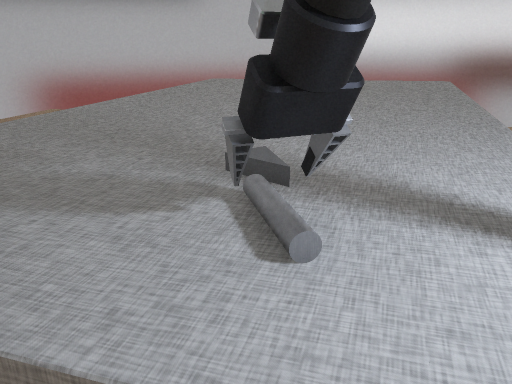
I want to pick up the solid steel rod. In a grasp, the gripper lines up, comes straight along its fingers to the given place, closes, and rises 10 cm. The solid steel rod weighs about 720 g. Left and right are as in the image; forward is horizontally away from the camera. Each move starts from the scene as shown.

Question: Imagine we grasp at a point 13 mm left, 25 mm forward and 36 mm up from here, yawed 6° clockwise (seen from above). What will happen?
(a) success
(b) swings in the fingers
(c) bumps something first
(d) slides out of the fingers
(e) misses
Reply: e

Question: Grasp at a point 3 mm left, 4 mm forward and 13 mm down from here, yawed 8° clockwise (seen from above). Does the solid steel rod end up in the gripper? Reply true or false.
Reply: false
